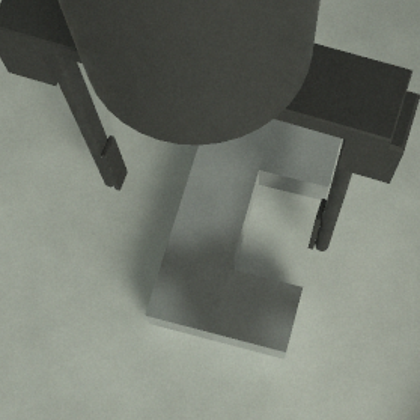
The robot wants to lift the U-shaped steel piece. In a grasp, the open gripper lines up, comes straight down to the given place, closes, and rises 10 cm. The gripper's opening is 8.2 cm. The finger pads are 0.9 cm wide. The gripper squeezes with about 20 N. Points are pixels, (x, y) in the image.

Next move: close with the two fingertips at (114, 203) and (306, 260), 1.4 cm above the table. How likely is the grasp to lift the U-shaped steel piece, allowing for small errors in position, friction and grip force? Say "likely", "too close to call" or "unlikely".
too close to call
